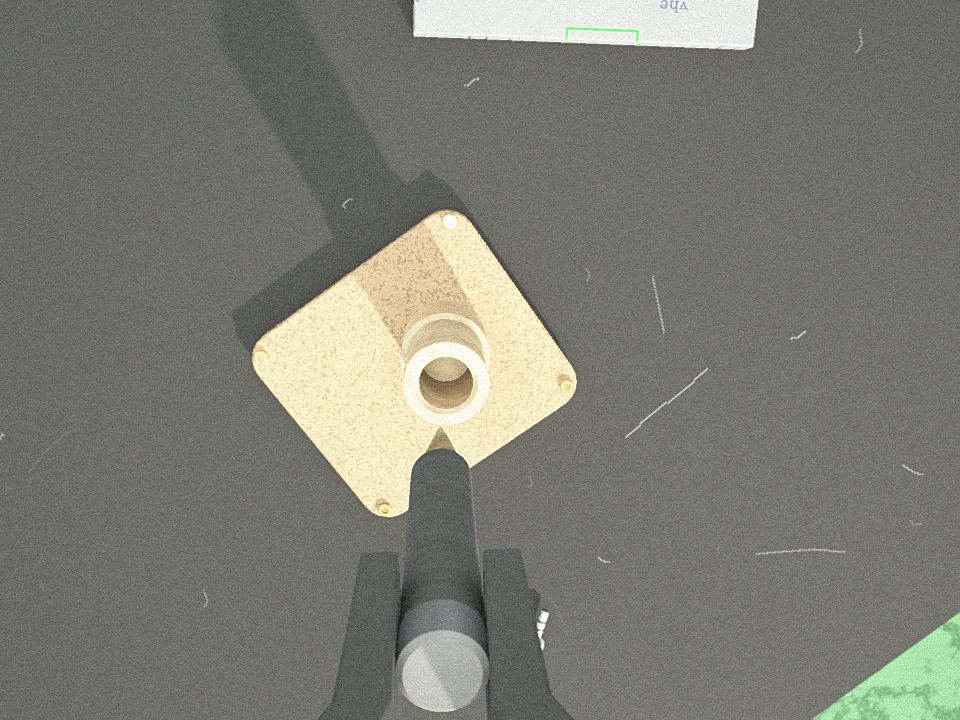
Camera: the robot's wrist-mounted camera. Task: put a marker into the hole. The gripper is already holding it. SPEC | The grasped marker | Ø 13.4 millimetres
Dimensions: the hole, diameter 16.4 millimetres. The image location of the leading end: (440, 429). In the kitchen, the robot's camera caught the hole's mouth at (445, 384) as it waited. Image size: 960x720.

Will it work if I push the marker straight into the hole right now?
No. Move the marker 1.6 mm right and 1.7 mm towards the camera. Then guide it straight in.
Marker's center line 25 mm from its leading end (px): (440, 467)
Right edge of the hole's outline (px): (473, 383)
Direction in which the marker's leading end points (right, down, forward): [-0.05, -0.27, 0.96]
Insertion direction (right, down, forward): [-0.04, -0.26, 0.96]
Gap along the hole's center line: 34.6 mm
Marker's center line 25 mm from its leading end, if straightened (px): (440, 467)
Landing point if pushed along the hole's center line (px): (440, 389)
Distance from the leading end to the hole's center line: 2.4 mm
